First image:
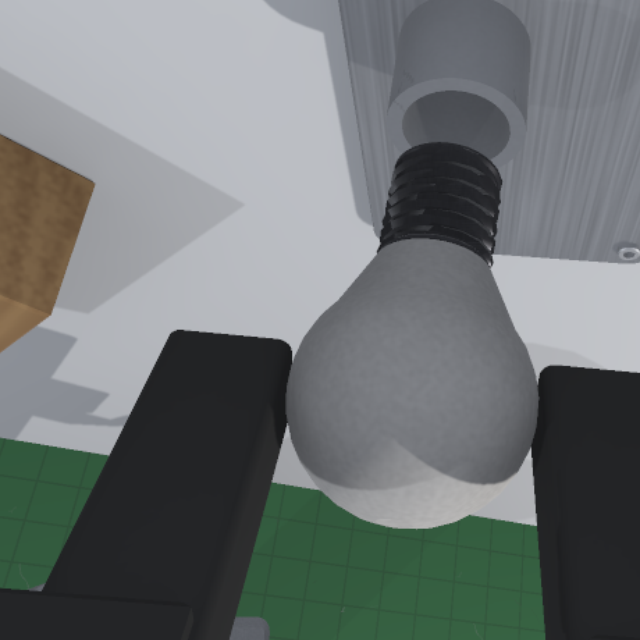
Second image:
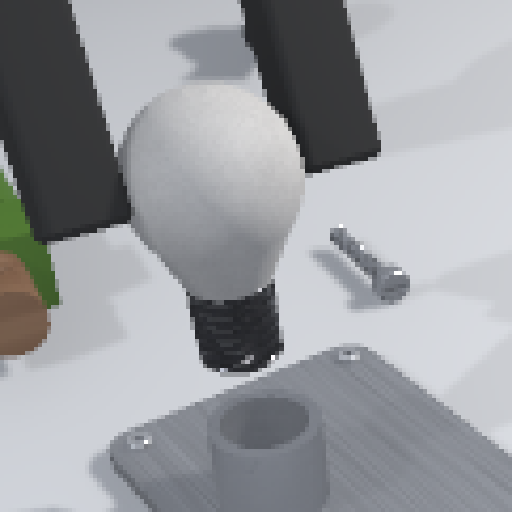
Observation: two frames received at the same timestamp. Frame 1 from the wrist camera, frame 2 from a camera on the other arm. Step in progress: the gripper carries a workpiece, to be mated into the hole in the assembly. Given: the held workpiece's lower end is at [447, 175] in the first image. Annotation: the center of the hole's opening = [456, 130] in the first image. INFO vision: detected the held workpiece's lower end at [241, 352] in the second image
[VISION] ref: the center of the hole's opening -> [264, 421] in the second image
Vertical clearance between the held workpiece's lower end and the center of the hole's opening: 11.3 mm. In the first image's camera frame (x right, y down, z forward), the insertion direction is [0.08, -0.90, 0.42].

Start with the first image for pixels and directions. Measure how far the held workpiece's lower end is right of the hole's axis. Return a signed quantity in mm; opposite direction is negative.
-0.4
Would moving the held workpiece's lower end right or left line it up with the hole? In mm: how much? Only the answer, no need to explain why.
right, 0.4 mm
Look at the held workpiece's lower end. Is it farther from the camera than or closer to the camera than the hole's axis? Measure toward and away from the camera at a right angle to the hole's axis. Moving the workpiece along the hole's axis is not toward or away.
closer
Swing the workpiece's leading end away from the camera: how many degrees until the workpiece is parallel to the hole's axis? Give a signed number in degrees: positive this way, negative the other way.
1
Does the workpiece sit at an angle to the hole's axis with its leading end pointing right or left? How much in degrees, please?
right, 2°
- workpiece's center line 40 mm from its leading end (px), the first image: [400, 485]
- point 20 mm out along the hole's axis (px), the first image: [442, 254]
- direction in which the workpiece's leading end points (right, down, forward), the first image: [0.12, -0.91, 0.41]
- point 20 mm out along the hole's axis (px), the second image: [249, 316]
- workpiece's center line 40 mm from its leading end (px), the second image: [200, 118]
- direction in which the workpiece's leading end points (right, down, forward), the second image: [0.06, 0.77, 0.64]
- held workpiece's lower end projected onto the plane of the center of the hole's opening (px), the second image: [250, 409]
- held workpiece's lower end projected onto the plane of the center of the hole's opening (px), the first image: [455, 106]
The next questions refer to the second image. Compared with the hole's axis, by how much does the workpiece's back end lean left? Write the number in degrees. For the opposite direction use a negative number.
2
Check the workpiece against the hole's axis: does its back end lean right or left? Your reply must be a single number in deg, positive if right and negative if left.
-2
